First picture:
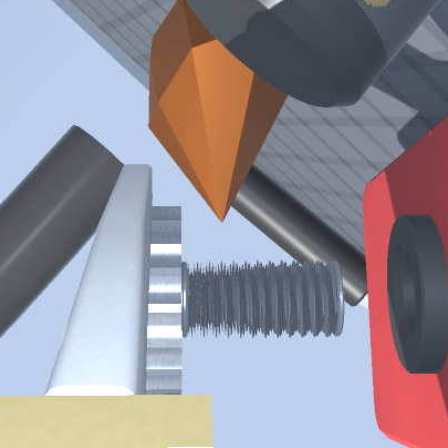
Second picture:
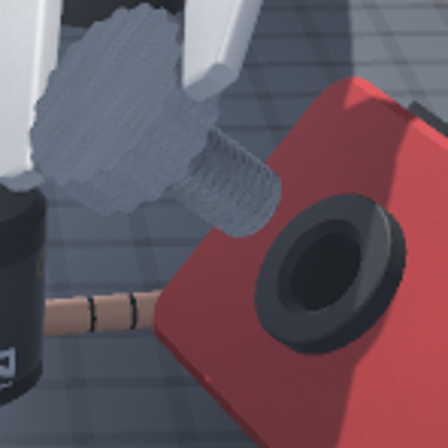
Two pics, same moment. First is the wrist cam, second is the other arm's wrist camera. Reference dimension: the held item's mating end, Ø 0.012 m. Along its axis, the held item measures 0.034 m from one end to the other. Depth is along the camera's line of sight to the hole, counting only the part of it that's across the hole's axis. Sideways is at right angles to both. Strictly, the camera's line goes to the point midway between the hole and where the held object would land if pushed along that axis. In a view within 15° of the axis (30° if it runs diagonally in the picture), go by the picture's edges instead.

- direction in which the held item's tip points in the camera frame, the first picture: [1.00, 0.00, 0.01]
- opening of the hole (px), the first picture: [403, 292]
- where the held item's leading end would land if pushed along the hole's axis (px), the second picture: [300, 240]
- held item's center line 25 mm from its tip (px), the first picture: [178, 299]
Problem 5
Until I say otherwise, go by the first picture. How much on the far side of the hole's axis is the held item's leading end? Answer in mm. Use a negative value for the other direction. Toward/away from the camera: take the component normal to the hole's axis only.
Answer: -7
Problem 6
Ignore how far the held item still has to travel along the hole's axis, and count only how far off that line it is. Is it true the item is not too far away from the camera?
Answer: Yes
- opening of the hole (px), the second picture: [319, 267]
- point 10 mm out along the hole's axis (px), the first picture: [342, 293]
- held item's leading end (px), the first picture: [338, 298]
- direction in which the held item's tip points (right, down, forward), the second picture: [0.72, 0.38, 0.58]
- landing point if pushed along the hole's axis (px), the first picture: [414, 297]
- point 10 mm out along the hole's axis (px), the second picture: [278, 237]
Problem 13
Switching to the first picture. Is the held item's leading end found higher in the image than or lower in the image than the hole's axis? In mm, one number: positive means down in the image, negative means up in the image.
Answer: 1
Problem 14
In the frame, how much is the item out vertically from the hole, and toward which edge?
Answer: 1 mm, toward the bottom edge
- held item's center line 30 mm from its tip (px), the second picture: [121, 107]
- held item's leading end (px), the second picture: [252, 204]
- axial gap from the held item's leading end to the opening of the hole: 12 mm
